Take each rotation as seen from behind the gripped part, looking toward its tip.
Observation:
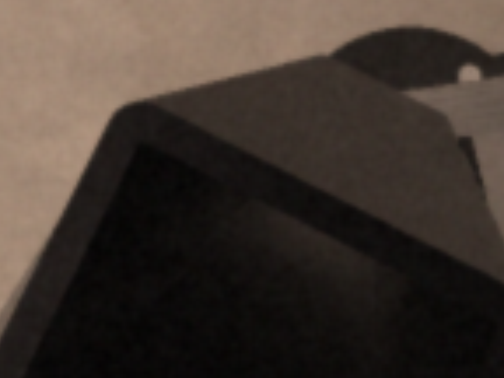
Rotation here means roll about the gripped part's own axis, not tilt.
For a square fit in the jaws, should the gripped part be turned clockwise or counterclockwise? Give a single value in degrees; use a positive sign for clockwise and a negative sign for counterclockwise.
-26.2

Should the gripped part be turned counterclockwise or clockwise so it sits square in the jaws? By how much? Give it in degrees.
26.2° counterclockwise
